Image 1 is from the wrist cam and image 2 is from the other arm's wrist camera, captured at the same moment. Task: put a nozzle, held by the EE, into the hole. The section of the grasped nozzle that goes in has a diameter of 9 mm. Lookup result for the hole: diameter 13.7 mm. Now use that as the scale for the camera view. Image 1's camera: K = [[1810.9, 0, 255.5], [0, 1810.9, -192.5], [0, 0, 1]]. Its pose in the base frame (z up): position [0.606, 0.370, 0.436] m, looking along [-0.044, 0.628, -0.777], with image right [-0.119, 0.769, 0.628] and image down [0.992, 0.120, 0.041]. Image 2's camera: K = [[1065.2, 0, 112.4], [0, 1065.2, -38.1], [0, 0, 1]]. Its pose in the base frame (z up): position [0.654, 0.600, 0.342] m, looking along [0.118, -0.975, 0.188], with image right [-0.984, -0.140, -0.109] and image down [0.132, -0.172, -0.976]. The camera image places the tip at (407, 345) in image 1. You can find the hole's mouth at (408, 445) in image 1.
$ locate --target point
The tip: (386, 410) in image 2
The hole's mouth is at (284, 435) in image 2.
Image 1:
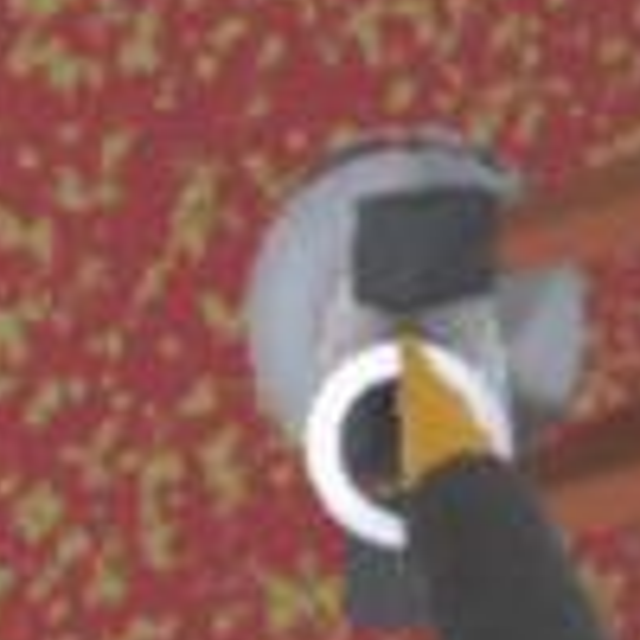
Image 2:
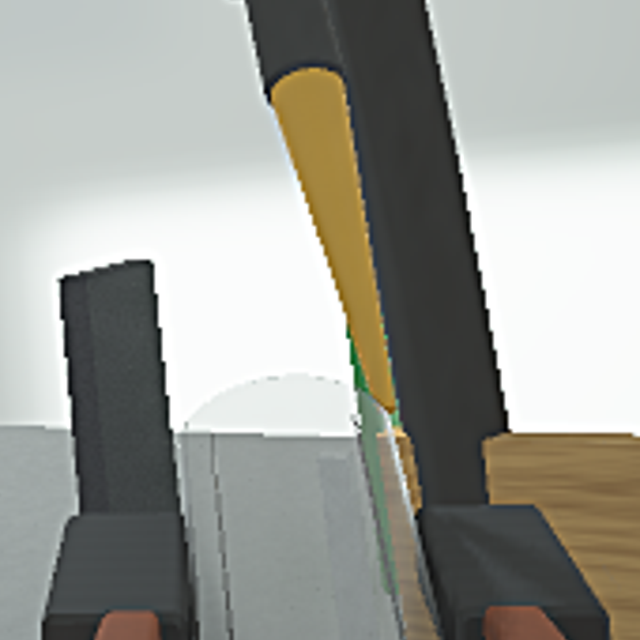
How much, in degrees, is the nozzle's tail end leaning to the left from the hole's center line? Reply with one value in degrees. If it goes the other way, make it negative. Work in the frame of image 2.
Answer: 1
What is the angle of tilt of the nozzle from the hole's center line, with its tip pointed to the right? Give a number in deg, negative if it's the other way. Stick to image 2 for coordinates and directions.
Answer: 1
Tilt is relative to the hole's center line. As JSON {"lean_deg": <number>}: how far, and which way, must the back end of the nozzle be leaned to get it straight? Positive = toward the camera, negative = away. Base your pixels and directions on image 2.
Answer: {"lean_deg": -8}
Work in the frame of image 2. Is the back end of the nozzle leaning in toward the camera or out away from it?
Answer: toward
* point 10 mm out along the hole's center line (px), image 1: (407, 483)
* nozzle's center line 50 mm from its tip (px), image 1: (495, 584)
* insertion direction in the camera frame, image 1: [0.10, 0.02, 1.00]
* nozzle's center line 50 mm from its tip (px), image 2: (291, 30)
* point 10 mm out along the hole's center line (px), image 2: (269, 342)
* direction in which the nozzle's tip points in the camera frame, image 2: [0.05, 0.67, -0.74]
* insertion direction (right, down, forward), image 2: [0.01, 0.57, -0.82]
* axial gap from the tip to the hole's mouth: 2.1 mm
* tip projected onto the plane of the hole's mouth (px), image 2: (391, 431)
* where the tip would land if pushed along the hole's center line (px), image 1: (407, 339)
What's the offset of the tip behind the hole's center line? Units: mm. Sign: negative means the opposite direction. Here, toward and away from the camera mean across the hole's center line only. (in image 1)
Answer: -9.9
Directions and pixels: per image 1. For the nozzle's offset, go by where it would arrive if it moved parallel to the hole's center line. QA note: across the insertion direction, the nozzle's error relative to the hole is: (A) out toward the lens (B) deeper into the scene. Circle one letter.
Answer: A
